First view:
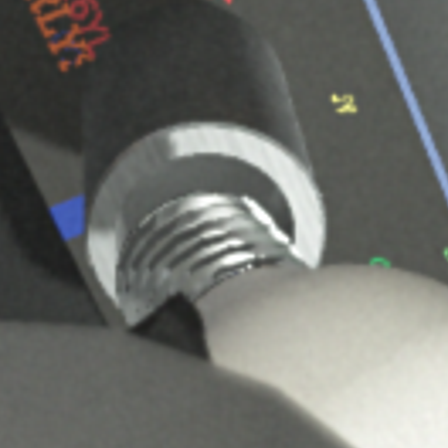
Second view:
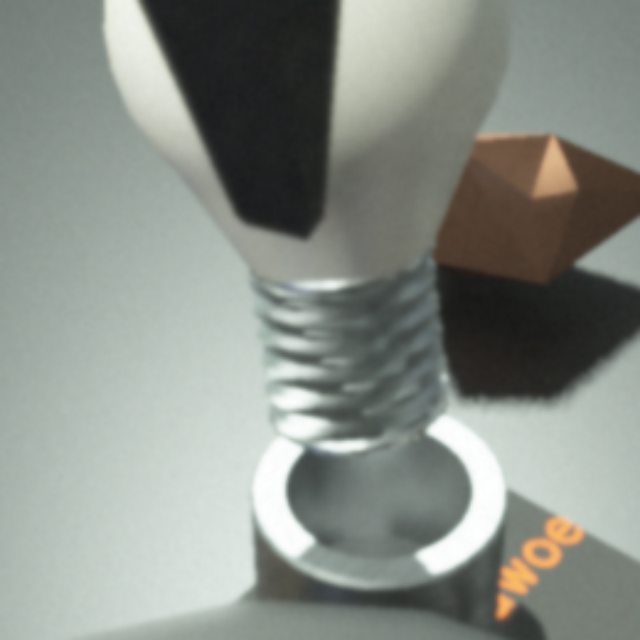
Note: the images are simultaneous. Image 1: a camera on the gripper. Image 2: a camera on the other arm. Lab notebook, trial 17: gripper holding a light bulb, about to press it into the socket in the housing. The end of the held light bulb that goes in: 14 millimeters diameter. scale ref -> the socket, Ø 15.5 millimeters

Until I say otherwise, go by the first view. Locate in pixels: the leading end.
(193, 265)

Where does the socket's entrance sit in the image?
(205, 235)

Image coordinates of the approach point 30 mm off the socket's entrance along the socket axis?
(233, 424)

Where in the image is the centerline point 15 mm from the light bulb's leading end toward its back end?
(264, 359)

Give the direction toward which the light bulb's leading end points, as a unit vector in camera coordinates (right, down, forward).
[-0.27, -0.35, 0.90]

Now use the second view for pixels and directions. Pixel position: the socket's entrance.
(378, 487)

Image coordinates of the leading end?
(360, 413)

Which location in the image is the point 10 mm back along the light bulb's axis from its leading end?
(344, 293)

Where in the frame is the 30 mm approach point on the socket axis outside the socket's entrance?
(383, 186)

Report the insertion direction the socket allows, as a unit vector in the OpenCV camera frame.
[-0.01, 0.75, 0.66]

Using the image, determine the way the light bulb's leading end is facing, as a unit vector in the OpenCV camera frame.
[0.11, 0.89, 0.43]

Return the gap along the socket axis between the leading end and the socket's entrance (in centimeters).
1.1

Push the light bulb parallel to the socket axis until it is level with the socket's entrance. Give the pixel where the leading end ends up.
(359, 511)

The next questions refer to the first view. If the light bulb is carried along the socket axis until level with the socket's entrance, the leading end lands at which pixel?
(186, 208)

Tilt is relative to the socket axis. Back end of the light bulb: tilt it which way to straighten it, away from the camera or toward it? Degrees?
Toward the camera, 3°

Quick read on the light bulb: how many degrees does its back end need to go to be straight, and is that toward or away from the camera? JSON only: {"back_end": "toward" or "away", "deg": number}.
{"back_end": "toward", "deg": 3}

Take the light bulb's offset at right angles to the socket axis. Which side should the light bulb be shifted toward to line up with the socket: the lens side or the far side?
the far side

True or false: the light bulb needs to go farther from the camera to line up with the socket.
True

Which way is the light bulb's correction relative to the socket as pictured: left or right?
Right

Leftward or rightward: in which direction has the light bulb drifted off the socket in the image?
Leftward

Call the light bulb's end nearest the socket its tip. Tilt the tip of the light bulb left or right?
Right
